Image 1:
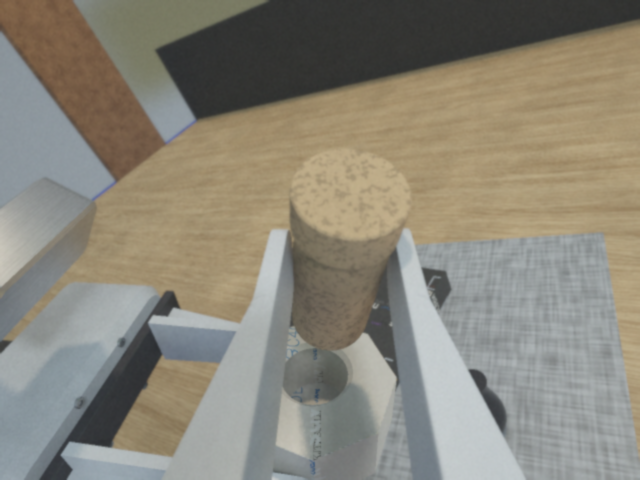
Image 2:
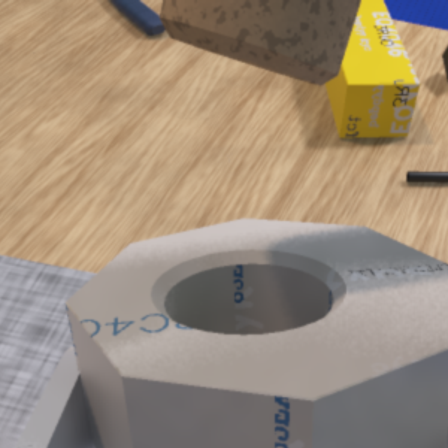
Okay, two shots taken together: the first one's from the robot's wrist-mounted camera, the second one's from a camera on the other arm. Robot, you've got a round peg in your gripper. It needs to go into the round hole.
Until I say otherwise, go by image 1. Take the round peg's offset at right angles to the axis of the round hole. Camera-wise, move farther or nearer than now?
Farther

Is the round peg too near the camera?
Yes

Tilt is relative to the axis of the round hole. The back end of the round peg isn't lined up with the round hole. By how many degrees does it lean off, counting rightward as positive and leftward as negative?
+5°

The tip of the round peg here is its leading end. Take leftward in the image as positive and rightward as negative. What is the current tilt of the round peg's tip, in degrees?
5°

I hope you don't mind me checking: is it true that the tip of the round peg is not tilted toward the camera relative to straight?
Yes

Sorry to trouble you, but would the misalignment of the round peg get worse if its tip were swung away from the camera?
Yes
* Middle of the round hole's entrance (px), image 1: (314, 371)
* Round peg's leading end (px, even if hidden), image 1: (329, 317)
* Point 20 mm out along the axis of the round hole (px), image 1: (312, 339)
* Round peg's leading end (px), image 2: (246, 62)
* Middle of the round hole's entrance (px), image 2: (248, 286)
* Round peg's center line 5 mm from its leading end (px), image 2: (255, 26)
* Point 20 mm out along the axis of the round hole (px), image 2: (244, 166)
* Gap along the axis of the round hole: 33.5 mm
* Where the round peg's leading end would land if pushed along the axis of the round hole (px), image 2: (251, 269)
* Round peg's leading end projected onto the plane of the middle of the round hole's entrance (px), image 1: (330, 374)
